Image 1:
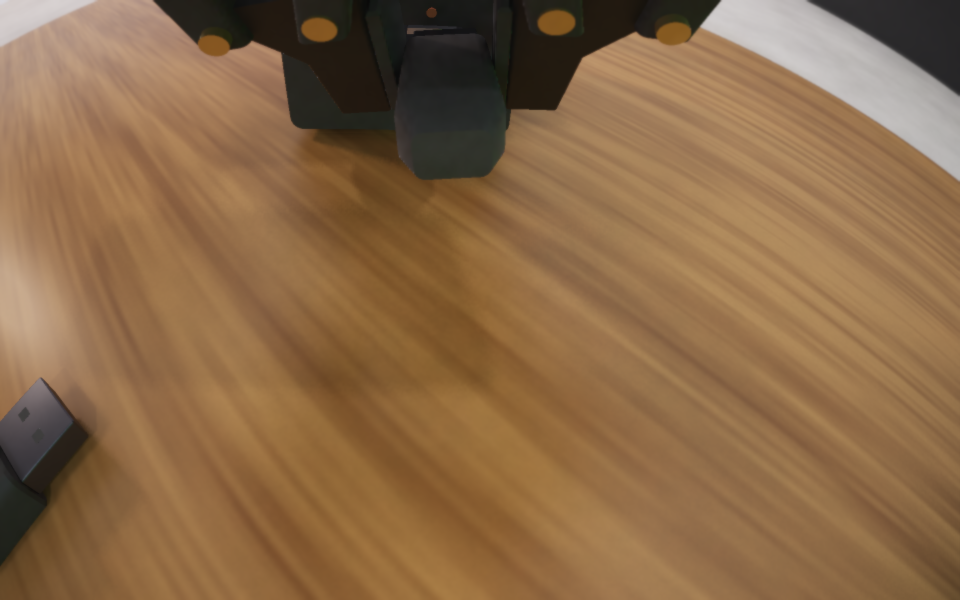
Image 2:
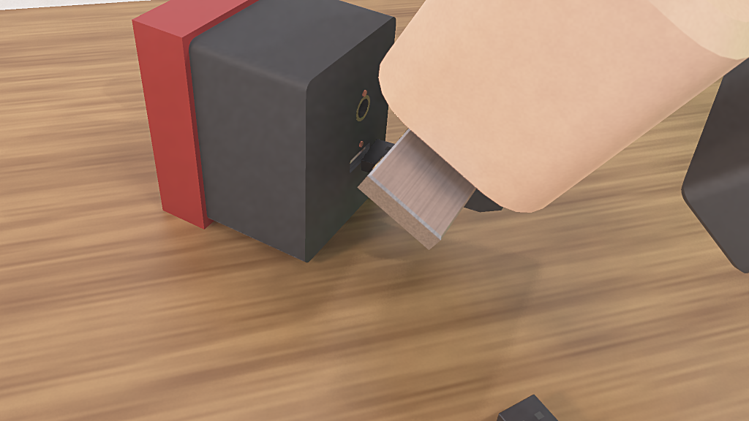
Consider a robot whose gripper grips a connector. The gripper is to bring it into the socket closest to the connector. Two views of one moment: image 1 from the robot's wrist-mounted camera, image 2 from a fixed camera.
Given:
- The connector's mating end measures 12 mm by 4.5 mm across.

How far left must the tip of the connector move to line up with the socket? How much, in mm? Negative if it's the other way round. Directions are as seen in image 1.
2.8
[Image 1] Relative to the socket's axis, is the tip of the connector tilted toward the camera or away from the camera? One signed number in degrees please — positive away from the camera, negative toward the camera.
3
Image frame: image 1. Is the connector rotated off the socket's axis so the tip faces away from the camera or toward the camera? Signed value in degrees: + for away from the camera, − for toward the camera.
3
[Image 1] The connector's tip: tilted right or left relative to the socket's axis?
left
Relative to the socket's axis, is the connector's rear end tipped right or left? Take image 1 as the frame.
right
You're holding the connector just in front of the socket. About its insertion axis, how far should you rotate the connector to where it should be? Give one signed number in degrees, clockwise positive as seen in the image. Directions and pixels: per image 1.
+4°
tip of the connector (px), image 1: [445, 39]
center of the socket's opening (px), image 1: [430, 36]
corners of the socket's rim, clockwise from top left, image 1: [399, 24], [463, 27], [461, 49], [399, 47]
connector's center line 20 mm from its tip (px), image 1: [447, 75]
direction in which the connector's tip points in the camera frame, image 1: [-0.08, -0.73, 0.68]
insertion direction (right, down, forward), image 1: [0.00, -0.76, 0.65]
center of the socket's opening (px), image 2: [359, 157]
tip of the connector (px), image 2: [368, 154]
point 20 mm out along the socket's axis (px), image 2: [415, 179]
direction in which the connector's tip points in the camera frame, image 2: [-0.91, -0.29, 0.31]
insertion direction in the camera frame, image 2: [-0.87, -0.36, 0.33]
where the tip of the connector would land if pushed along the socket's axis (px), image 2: [364, 152]
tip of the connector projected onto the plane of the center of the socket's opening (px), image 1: [445, 36]
